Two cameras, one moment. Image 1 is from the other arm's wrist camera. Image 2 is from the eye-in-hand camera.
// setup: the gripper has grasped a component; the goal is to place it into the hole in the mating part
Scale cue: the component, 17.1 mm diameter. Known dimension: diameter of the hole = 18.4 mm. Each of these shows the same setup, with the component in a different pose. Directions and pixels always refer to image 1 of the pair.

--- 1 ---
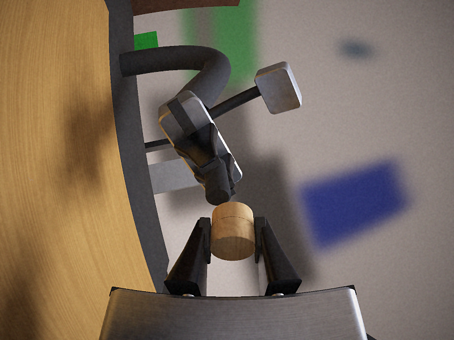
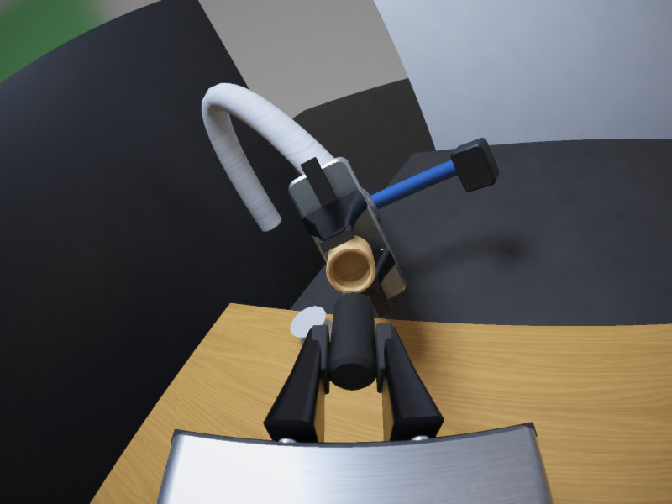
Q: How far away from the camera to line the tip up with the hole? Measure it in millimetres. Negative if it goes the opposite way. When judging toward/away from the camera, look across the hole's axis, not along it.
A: -4
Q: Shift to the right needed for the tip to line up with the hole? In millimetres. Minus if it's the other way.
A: +9
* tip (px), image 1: (218, 197)
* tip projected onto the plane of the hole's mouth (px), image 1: (217, 219)

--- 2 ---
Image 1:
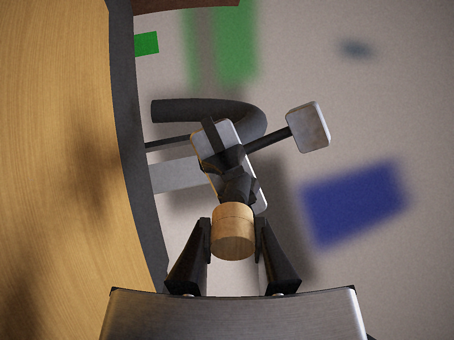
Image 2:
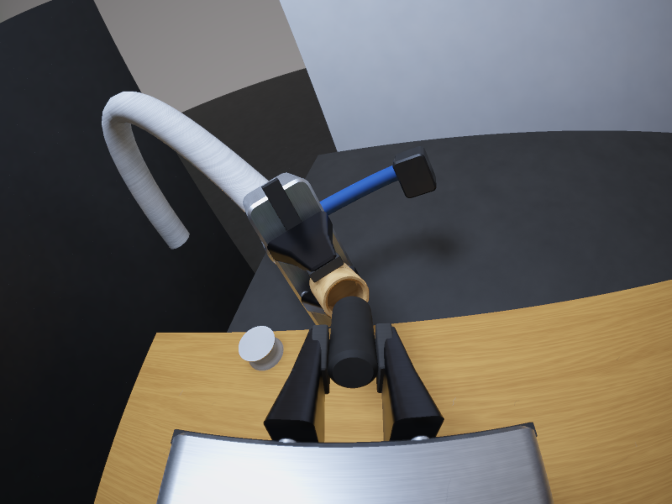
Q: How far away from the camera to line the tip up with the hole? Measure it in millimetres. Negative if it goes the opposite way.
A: -2
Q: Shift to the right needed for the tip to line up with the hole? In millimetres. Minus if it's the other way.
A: -1
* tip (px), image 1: (234, 202)
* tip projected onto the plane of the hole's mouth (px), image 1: (234, 217)

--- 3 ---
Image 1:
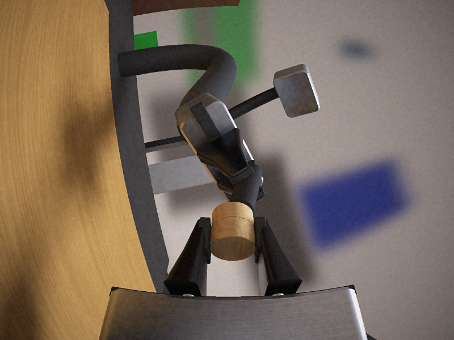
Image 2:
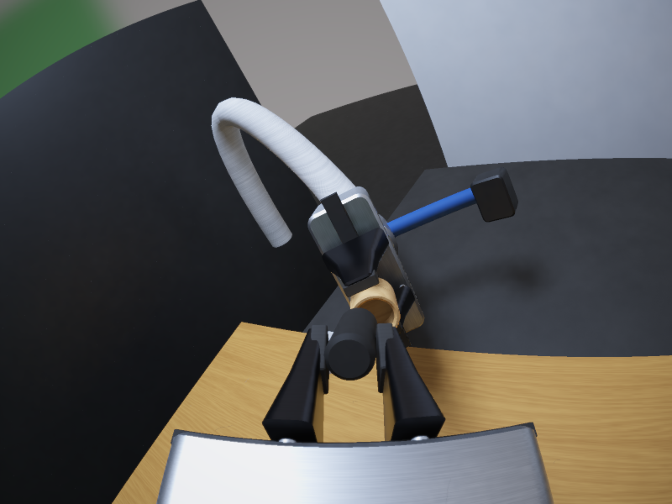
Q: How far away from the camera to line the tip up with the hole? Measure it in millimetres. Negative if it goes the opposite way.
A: -7
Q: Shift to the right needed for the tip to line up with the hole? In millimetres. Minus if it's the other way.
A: -5
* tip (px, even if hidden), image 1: (240, 210)
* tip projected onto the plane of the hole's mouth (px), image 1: (240, 222)

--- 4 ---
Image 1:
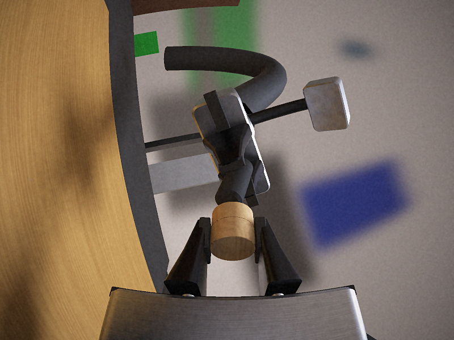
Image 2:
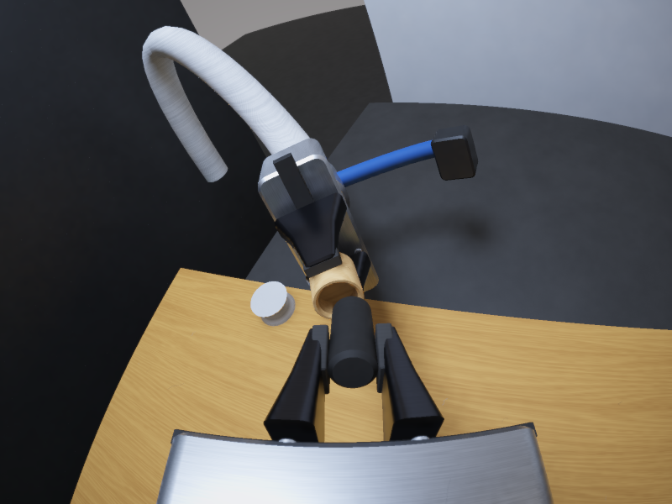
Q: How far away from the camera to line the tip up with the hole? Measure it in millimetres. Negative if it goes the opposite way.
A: +4
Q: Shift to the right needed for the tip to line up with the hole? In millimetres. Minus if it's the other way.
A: +3
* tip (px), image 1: (227, 202)
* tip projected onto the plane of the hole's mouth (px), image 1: (227, 210)
